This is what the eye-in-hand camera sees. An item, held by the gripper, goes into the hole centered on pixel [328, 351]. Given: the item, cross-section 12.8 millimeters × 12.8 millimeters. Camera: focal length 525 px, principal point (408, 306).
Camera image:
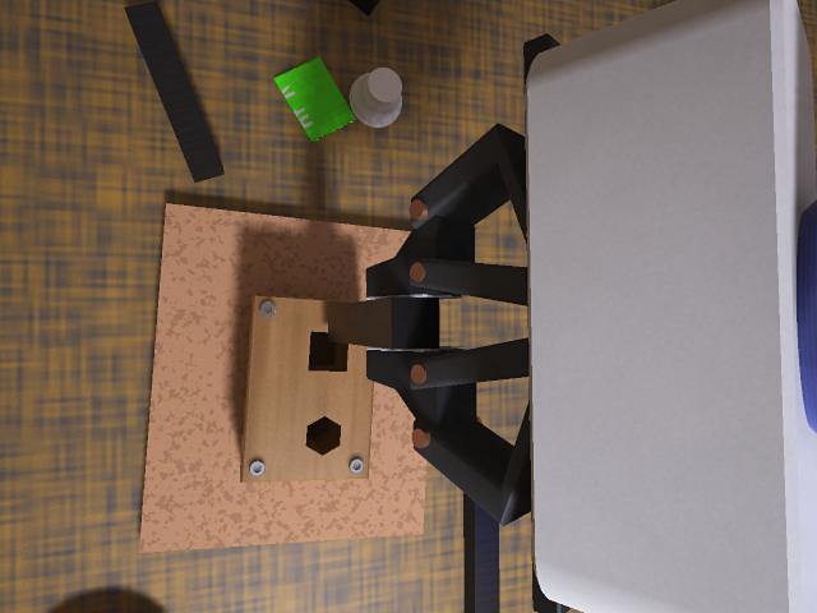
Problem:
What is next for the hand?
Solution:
Swing the item's rear end 4° left, pivoting on its tip. Roll it 4° clockwise, as seen from its rear end. Shift the item 0.5 cm left and 1.1 cm down in the image. Then push it straight in.
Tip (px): (345, 323)
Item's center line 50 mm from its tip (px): (390, 323)
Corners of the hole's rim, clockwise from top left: (310, 331), (349, 333), (346, 371), (308, 370)
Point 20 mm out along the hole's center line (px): (338, 355)
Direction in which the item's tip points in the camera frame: [-0.36, 0.03, 0.93]

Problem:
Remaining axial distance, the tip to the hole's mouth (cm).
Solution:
Unclear from nearly end-on: probably 0 to 2.1 cm. A side view would settle it.
